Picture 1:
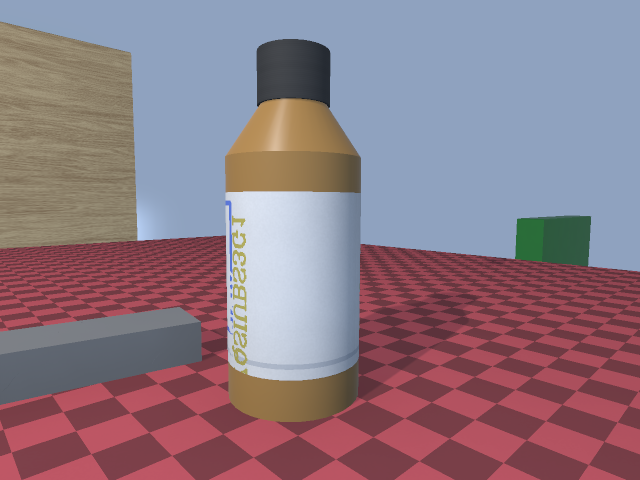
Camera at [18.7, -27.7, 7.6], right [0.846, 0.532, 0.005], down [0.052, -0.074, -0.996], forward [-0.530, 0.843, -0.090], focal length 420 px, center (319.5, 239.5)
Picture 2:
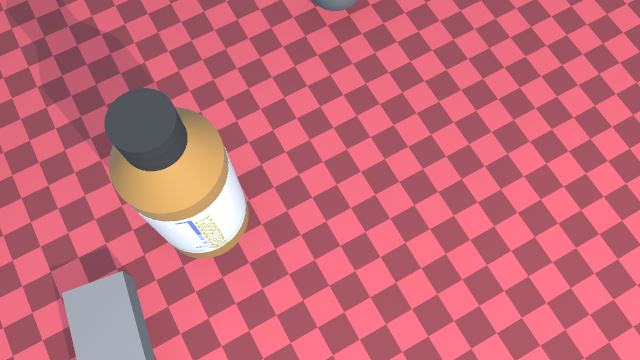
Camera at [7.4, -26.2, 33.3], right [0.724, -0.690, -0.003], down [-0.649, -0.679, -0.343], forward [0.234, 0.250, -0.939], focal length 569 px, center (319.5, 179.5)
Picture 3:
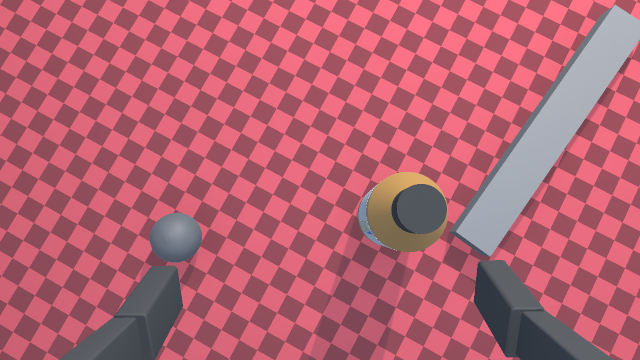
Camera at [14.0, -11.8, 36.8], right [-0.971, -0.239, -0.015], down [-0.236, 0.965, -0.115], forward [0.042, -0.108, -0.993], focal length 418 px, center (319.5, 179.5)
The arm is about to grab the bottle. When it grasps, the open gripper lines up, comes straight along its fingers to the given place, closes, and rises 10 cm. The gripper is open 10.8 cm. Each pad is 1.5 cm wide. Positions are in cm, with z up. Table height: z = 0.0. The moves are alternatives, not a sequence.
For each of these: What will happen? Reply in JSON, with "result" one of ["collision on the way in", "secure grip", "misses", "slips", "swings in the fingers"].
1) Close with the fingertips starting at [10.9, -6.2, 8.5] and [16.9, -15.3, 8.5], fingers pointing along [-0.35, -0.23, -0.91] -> {"result": "misses"}
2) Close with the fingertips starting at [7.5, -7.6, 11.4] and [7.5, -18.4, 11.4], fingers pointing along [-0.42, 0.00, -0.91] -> {"result": "secure grip"}
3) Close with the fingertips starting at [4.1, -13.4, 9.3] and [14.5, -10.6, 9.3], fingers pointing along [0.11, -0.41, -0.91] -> {"result": "slips"}
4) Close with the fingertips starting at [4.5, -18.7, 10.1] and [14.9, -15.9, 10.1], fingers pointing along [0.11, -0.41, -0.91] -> {"result": "slips"}
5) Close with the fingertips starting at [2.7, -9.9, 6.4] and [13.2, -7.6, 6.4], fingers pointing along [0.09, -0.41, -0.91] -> {"result": "misses"}
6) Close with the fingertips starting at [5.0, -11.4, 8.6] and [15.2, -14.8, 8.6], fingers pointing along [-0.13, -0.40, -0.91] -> {"result": "secure grip"}
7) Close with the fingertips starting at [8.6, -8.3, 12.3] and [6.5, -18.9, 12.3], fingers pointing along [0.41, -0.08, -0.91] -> {"result": "slips"}
